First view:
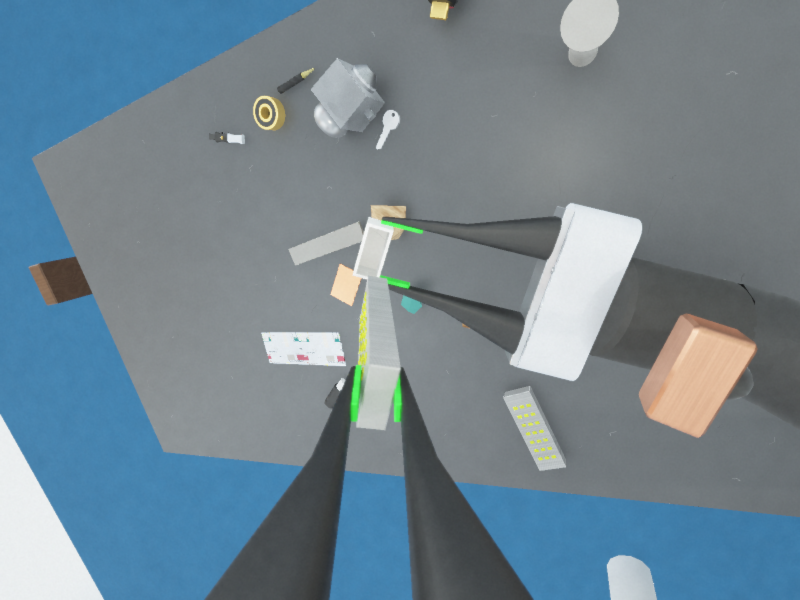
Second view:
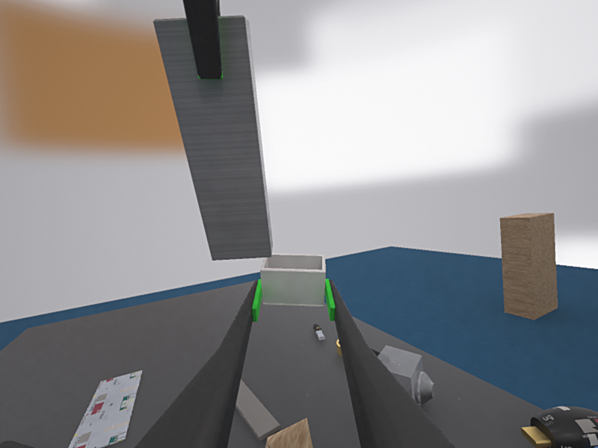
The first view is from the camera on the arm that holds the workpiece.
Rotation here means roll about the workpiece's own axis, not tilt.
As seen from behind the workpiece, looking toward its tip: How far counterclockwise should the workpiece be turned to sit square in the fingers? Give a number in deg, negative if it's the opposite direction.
9

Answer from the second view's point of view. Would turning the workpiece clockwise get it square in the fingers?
no
